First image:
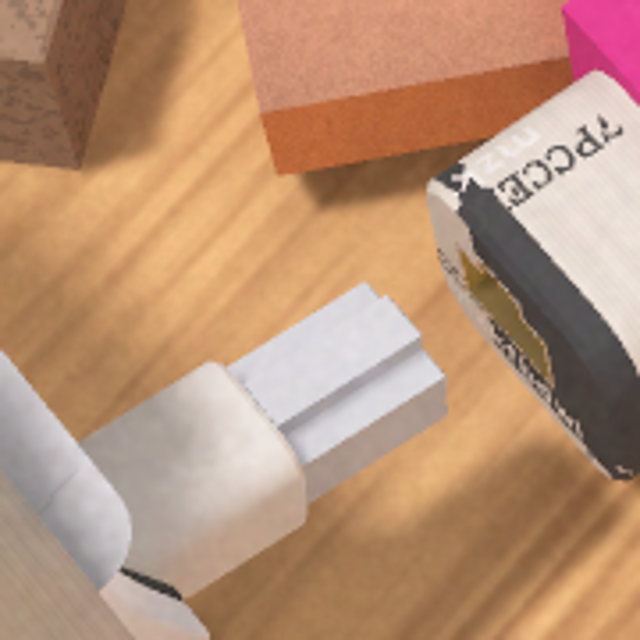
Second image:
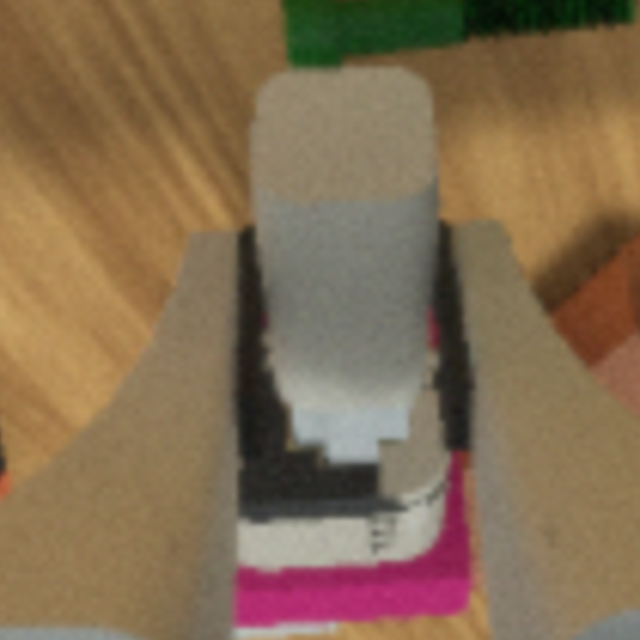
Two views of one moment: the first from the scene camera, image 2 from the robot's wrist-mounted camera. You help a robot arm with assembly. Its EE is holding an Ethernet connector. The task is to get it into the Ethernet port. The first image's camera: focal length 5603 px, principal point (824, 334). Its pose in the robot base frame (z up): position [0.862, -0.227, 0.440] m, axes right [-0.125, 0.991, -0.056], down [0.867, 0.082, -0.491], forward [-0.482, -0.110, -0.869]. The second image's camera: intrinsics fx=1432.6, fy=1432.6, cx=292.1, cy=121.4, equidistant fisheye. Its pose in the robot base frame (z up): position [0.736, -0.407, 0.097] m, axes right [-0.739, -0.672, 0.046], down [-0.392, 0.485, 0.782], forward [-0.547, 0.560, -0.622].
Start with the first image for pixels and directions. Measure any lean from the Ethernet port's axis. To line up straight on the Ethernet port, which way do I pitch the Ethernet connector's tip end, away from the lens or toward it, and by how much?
Toward the lens, 4°
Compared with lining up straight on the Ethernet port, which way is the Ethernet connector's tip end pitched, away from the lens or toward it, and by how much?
Away from the lens, 4°
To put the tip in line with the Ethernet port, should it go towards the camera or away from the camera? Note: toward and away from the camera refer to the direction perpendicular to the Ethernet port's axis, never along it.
away
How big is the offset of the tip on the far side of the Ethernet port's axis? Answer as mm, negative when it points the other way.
-4
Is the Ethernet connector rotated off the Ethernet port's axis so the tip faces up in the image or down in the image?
down
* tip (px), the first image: (408, 347)
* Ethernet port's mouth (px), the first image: (505, 316)
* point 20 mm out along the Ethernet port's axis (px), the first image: (315, 446)
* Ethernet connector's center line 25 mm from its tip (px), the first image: (162, 501)
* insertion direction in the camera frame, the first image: [0.79, -0.55, 0.26]
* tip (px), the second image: (350, 411)
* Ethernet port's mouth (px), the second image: (344, 413)
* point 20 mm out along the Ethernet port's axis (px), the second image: (341, 324)
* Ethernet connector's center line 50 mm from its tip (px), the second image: (345, 156)
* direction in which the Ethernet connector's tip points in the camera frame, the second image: [0.04, 0.55, 0.83]
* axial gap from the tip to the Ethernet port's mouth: 9 mm
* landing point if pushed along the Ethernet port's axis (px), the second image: (351, 449)
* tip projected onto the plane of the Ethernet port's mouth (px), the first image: (496, 286)
